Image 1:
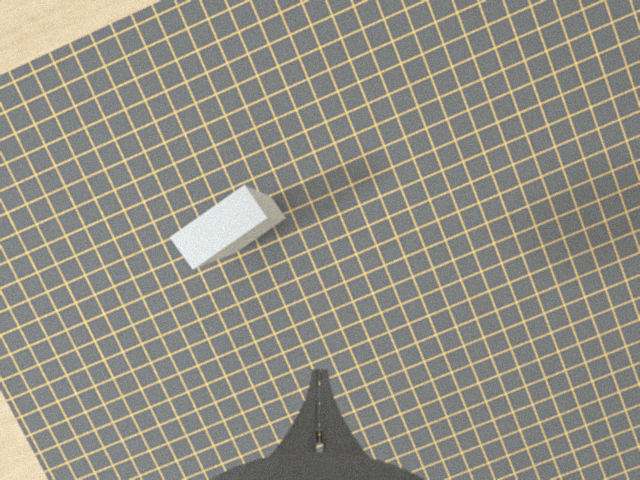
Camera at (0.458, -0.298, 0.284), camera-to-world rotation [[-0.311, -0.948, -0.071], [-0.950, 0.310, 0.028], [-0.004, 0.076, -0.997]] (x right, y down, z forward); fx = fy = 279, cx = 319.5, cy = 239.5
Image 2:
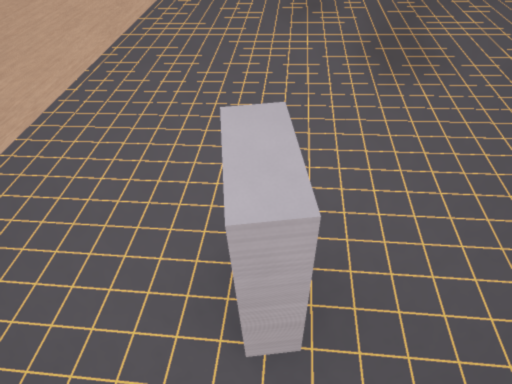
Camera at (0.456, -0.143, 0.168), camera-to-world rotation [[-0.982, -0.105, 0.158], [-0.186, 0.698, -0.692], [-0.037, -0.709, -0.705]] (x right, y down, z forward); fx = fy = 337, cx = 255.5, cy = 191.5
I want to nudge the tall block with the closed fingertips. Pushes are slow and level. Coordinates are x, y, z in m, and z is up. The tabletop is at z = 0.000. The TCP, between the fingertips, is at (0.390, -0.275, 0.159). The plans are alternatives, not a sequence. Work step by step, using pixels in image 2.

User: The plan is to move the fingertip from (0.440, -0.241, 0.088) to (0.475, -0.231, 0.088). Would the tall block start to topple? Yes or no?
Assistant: Center of mass: (264, 239)
Path: (357, 164) to (258, 173)
The push is 0.088 m up, and the edge of the base is 0.013 m past the center of mass.
Tipping takes table friction over about 0.1, and most tables have more.
Answer: Yes

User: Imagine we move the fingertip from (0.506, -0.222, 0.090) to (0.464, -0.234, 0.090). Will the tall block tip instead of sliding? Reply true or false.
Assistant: Center of mass: (264, 239)
Path: (163, 176) to (288, 164)
The push is 0.090 m up, and the edge of the base is 0.013 m past the center of mass.
Tipping takes table friction over about 0.1, and most tables have more.
Answer: true
